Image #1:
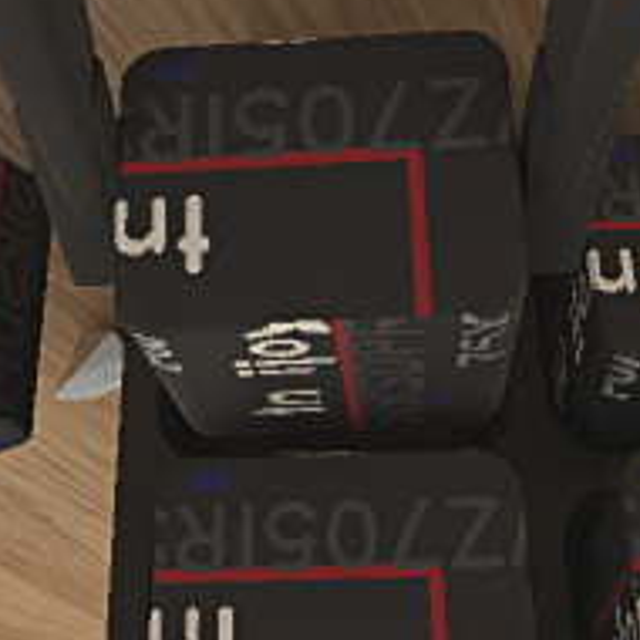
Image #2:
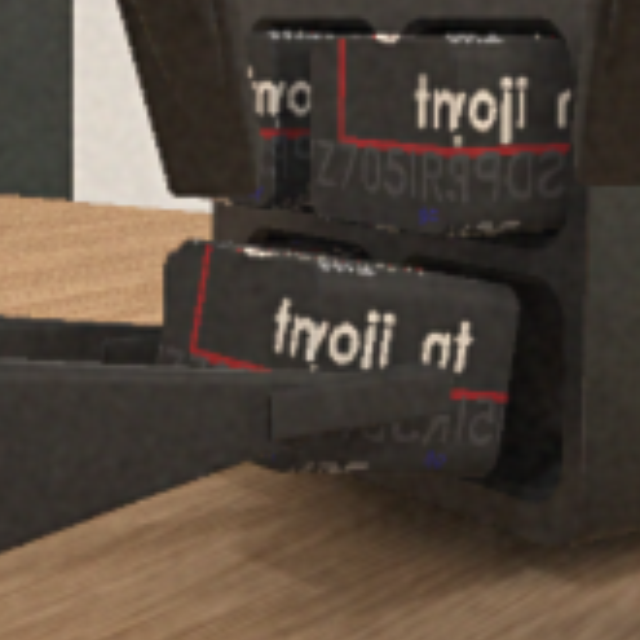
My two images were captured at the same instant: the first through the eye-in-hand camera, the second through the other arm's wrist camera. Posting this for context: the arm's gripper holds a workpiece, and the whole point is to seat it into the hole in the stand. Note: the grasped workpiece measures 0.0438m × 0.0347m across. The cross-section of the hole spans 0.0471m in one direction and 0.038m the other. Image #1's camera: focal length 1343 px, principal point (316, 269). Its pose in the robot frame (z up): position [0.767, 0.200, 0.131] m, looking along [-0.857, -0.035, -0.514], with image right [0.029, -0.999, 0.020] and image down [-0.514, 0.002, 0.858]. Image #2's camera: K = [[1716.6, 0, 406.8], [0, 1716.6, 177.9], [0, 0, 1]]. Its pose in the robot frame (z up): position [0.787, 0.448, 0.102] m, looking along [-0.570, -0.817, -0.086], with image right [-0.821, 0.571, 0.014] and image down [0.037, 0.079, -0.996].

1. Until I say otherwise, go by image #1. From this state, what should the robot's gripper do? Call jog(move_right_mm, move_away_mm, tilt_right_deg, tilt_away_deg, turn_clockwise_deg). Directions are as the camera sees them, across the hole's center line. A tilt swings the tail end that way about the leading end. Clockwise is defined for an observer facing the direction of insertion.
jog(-0.9, 2.5, 3, 10, 0)
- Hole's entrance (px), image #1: (332, 329)
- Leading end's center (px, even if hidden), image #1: (338, 312)
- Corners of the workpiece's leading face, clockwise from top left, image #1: (189, 210), (481, 195), (499, 421), (188, 434)
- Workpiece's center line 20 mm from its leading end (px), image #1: (329, 261)
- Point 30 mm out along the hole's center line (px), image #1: (330, 218)
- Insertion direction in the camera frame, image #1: [0.02, 0.51, 0.86]
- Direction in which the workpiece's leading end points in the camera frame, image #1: [0.07, 0.35, 0.93]
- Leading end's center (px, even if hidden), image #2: (429, 365)
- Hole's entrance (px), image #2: (472, 374)
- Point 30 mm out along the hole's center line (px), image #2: (343, 392)
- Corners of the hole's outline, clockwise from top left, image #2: (398, 260), (558, 290), (553, 499), (395, 447)
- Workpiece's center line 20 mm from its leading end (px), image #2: (347, 359)
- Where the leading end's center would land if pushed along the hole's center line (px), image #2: (469, 360)
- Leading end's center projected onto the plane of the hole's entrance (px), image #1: (339, 344)
